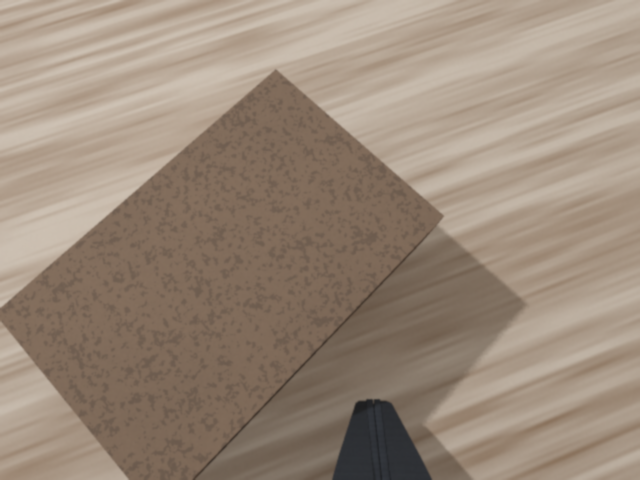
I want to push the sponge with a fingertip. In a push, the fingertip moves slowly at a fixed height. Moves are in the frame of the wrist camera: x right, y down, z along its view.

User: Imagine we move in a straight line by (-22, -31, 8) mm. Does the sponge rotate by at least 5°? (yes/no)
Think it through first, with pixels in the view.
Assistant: The push goes from (371, 410) to (294, 293).
In the view, it goes mostly up.
The center of mass is at (235, 273). Projected to the push's height, it's at (240, 277).
The push's line passes right of the center of mass.
Pushing up, right of the center of mass, turns it counterclockwise.
Answer: yes
